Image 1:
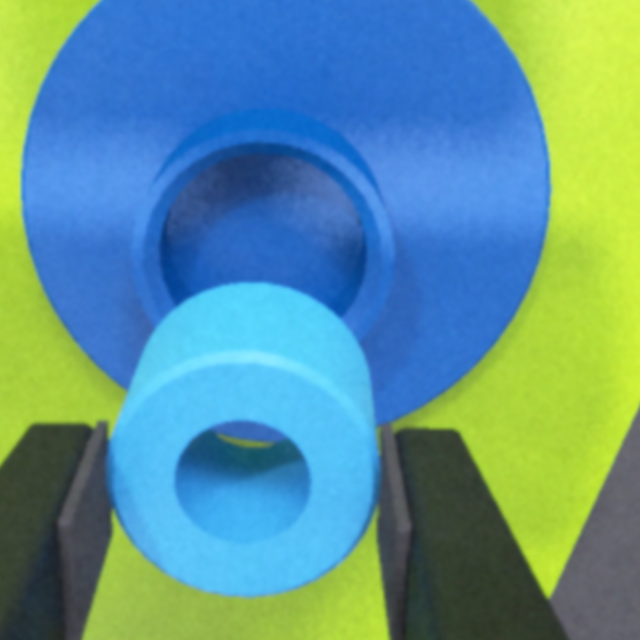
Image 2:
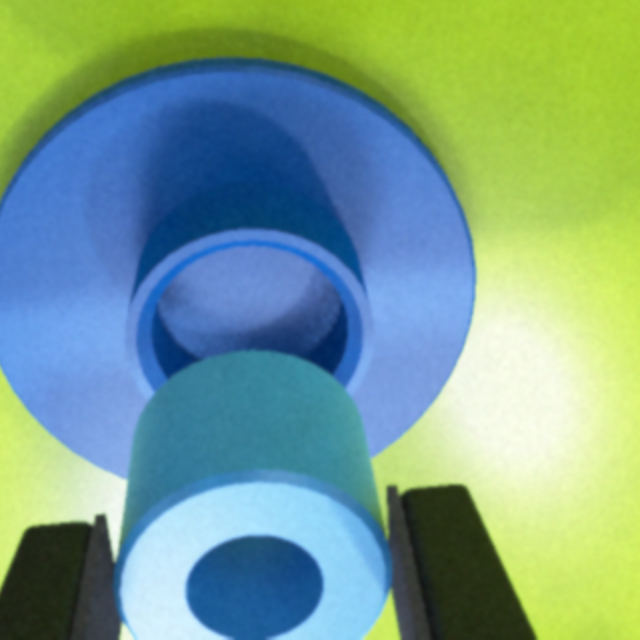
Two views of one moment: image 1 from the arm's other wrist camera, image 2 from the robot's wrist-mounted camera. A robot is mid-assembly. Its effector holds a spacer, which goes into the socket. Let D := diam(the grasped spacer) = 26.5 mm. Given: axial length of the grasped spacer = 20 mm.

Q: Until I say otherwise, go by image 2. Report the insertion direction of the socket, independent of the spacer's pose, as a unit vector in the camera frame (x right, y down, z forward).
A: [-0.07, -0.37, 0.93]
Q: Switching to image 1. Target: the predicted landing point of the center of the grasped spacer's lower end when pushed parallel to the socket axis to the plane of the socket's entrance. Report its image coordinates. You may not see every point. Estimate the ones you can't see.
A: [261, 299]
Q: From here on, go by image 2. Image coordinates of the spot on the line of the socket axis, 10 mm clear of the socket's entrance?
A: [251, 382]
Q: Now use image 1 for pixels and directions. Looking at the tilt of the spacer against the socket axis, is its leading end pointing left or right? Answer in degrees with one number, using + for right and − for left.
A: 1
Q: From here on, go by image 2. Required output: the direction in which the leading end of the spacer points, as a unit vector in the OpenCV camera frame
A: [-0.08, -0.37, 0.93]
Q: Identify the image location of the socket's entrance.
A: [250, 341]
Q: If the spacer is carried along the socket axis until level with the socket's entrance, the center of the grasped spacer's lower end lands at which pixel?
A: [247, 307]
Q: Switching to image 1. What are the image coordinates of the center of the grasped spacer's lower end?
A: [253, 394]
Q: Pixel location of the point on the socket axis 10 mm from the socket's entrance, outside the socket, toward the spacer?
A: [260, 284]
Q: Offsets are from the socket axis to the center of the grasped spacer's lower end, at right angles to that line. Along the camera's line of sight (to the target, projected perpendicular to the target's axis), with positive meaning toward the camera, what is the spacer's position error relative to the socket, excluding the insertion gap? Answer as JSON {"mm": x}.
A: {"mm": -5.7}
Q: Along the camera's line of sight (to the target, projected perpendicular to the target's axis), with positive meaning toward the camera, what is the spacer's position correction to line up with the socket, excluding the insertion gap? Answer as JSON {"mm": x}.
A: {"mm": 5.7}
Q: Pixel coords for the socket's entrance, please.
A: [262, 260]
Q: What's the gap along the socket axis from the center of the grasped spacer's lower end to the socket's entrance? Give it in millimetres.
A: 31.1 mm
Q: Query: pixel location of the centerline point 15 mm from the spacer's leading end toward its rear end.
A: [245, 458]
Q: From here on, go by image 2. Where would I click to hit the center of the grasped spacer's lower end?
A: [250, 450]
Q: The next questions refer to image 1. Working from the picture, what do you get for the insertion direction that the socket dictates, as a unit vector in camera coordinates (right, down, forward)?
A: [0.01, -0.31, 0.95]
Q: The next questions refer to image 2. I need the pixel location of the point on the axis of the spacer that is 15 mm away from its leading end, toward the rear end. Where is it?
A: [253, 550]
